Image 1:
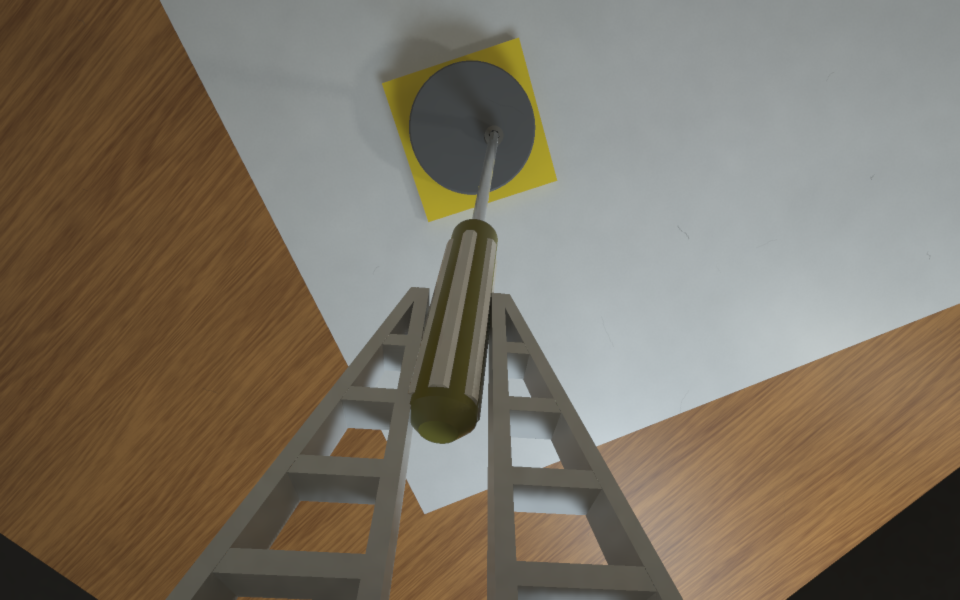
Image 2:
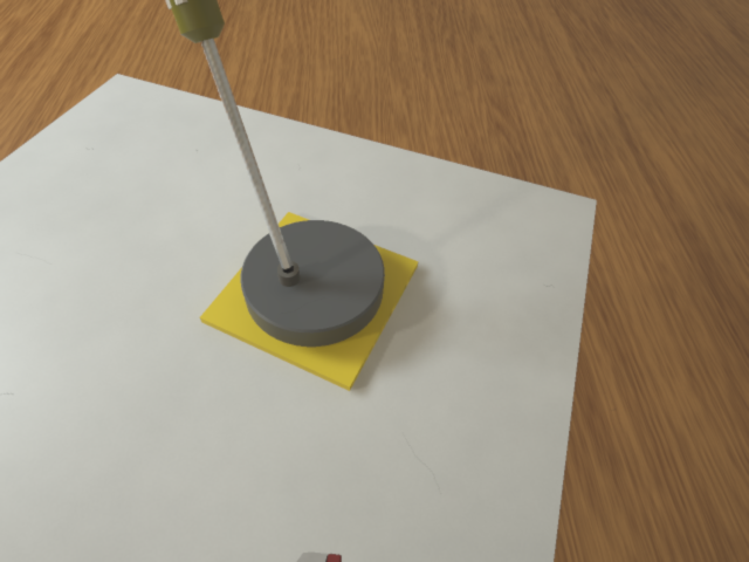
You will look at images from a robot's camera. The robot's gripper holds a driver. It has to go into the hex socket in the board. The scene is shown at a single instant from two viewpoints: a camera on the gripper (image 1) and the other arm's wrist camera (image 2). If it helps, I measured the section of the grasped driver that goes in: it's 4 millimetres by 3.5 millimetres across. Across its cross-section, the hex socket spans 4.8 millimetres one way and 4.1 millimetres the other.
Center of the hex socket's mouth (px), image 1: [494, 135]
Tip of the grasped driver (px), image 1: [494, 135]
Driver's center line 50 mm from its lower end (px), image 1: [484, 189]
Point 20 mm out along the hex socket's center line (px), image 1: [497, 127]
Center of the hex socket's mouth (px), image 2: [288, 268]
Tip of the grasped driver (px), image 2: [287, 267]
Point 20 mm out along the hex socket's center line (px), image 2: [282, 232]
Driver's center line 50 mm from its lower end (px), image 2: [239, 132]
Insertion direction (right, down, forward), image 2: [-0.05, 0.61, 0.79]
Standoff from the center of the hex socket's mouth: 1 mm
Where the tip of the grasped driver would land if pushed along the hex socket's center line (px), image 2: [287, 268]
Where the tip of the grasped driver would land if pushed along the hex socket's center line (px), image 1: [494, 135]

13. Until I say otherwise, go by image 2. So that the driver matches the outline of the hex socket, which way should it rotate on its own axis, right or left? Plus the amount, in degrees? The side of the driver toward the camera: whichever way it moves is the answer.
Right, 22.1 deg

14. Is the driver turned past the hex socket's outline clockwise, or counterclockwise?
clockwise

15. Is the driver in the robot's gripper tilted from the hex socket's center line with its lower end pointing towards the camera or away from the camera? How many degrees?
Towards, 28.2 deg

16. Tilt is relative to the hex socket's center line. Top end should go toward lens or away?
toward

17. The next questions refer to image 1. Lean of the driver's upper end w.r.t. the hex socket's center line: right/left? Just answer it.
Left
